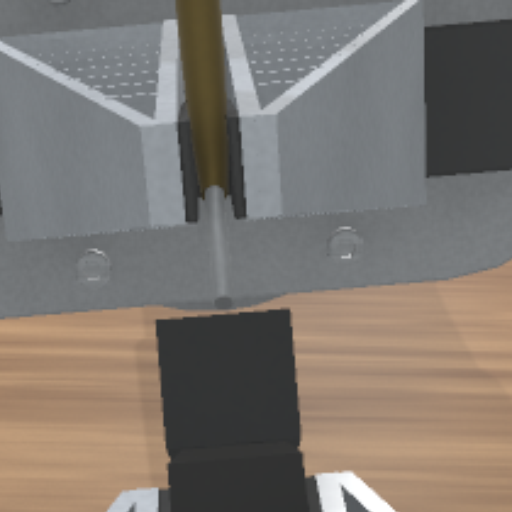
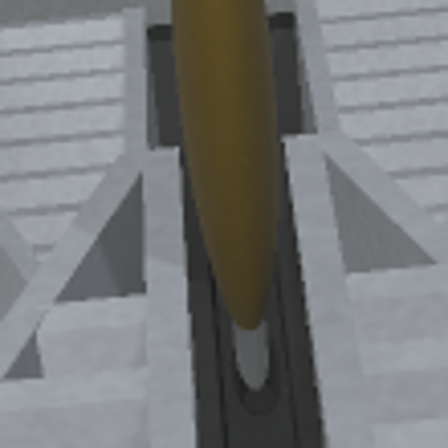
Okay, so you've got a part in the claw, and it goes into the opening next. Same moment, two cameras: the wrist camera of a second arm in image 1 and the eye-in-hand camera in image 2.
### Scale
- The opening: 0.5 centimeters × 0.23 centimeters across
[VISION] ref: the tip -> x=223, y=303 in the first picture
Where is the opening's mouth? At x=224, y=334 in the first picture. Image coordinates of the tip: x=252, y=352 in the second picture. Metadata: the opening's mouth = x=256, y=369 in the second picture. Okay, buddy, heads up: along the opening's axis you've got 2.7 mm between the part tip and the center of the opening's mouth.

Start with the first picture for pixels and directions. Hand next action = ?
It's lined up and straight, so push it straight in.
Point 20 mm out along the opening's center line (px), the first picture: x=204, y=102
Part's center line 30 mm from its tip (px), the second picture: x=226, y=88
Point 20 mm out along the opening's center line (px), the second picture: x=242, y=219
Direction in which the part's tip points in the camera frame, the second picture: [0.03, 0.36, 0.93]
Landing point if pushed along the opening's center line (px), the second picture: x=253, y=370
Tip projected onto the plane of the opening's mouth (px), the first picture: x=226, y=334
